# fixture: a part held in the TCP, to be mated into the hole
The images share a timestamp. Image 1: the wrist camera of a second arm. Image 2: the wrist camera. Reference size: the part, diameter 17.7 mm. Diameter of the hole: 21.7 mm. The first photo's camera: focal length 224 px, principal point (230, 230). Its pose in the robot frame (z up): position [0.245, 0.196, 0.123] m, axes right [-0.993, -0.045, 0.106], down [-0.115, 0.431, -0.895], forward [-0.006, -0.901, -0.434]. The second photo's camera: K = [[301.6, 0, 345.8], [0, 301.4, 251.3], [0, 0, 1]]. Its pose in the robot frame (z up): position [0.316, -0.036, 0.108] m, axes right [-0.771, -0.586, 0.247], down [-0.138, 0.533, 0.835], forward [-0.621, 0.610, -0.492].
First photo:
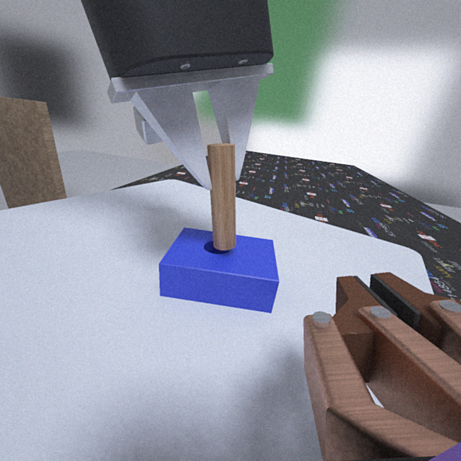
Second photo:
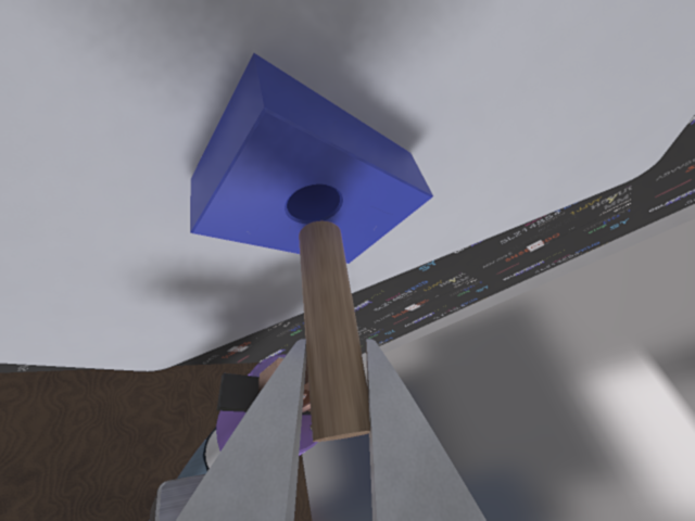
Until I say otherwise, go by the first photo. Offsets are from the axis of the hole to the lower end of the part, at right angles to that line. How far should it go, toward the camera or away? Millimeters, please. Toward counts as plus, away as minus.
-8.6 mm
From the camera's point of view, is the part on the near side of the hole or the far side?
The near side.
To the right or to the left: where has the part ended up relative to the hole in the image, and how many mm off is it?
To the right, 6.0 mm
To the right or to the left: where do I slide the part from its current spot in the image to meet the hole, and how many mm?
To the left, 6.0 mm
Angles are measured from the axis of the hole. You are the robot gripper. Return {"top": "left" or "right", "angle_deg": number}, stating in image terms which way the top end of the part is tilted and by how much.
{"top": "left", "angle_deg": 7}
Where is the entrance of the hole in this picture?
(217, 246)
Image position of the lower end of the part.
(224, 244)
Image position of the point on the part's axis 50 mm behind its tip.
(222, 180)
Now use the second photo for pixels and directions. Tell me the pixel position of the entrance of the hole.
(314, 205)
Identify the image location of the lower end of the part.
(320, 235)
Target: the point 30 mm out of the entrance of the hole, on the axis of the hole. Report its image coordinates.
(331, 270)
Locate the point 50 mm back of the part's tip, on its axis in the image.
(334, 355)
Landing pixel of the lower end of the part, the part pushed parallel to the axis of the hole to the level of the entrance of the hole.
(316, 221)
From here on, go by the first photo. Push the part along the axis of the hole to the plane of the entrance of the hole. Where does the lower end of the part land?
(223, 252)
